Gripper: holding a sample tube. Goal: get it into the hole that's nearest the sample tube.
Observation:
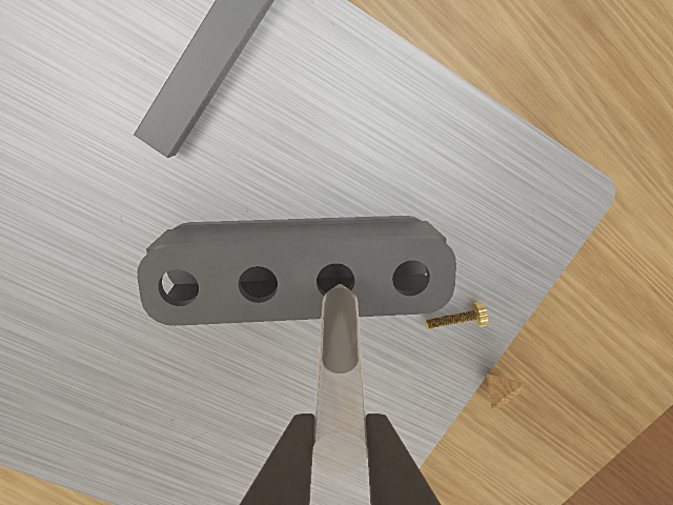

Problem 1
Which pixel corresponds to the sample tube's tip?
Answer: [340, 287]
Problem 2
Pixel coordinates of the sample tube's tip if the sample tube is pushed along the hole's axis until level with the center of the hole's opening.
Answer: [338, 282]
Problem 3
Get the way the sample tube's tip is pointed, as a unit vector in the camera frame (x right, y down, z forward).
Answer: [0.00, -0.41, 0.91]
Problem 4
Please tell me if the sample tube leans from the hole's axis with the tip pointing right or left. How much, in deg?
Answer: 6 degrees right
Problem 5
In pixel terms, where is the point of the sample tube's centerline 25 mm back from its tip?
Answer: [340, 317]
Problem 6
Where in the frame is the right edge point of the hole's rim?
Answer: [354, 277]
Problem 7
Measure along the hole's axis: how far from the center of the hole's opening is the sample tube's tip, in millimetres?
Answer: 6 mm
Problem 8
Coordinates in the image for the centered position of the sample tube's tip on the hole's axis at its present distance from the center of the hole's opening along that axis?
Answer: [336, 286]
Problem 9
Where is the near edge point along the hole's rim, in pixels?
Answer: [331, 263]
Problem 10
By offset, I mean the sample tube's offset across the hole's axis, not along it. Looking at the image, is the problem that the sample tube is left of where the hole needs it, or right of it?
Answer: It's right of it.
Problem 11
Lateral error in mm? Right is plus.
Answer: 1 mm
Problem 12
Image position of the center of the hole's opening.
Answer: [335, 281]
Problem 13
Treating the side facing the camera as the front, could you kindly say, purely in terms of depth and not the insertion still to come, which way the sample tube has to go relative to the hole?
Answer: Toward the front
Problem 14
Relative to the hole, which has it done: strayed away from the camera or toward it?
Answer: away
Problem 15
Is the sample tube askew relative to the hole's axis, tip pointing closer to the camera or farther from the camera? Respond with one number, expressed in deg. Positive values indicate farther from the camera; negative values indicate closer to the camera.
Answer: -6
